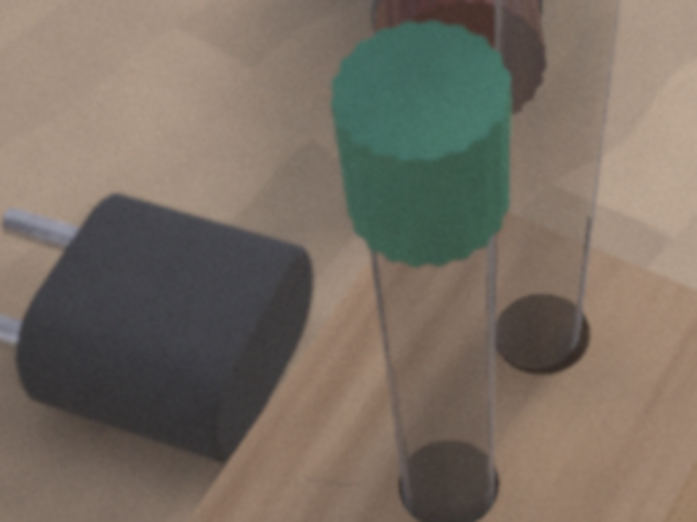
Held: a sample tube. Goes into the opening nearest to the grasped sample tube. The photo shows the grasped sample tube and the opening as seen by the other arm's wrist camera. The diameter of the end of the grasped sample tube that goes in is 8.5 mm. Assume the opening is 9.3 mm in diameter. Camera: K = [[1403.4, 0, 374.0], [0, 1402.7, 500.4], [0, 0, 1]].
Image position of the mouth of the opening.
(541, 333)

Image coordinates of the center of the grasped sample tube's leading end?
(534, 333)

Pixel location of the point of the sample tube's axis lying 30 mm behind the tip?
(549, 123)

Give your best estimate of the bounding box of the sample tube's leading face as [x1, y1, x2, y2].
[495, 300, 574, 368]

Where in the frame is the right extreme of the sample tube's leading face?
(575, 335)

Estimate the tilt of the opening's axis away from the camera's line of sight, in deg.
33 degrees

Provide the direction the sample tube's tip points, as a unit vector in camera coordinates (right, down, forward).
[0.07, 0.43, 0.90]

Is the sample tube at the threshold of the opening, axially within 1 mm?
yes

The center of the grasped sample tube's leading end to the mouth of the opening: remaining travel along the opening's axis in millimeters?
0.2 mm

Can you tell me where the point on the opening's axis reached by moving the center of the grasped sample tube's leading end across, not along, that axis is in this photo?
(542, 332)

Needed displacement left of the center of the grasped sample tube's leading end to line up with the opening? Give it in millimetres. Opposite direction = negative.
-0.7

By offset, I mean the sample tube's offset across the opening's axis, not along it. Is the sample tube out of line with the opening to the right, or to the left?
left
